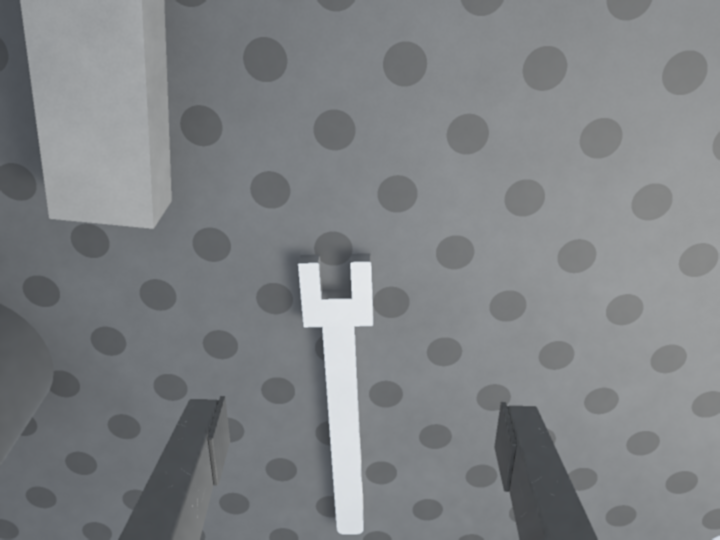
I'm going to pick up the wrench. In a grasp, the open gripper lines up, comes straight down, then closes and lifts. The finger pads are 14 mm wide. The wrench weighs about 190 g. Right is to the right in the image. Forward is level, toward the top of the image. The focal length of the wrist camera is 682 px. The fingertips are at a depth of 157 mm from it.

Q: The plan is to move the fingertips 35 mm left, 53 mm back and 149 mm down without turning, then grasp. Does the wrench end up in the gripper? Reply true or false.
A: false
